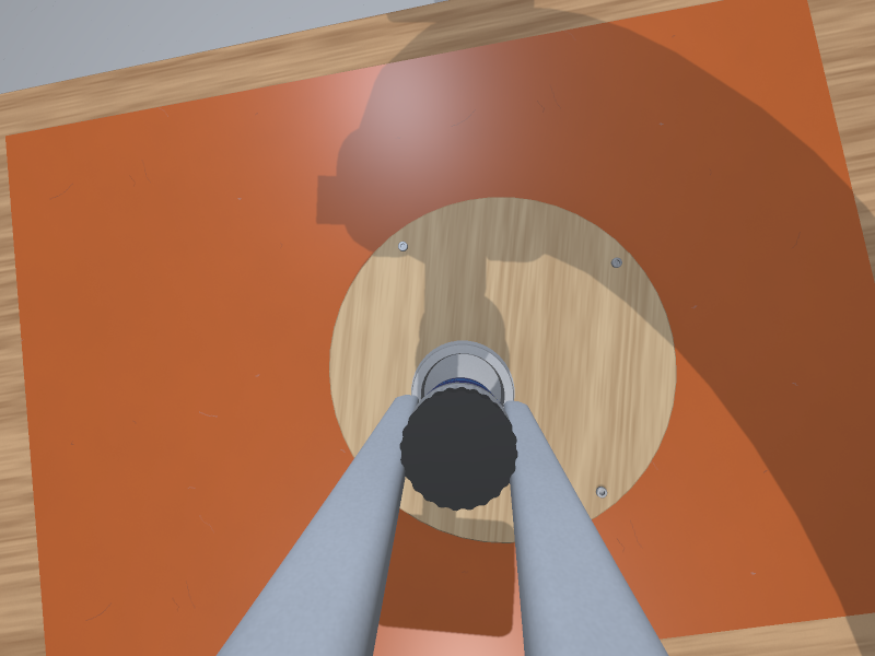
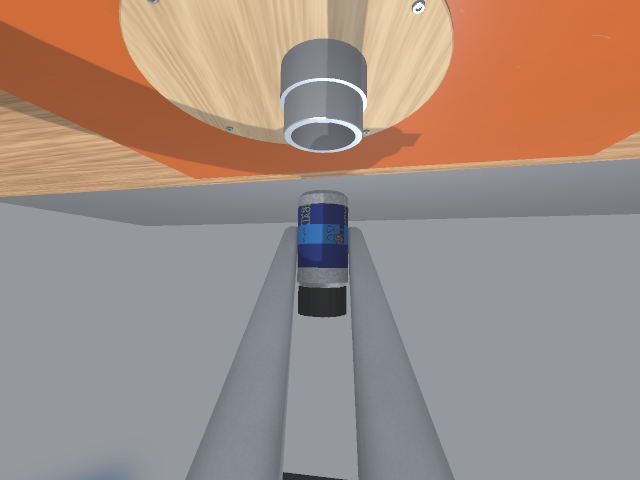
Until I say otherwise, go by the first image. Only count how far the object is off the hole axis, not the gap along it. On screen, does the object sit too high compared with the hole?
No
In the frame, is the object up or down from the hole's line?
It's down from the line in the frame.
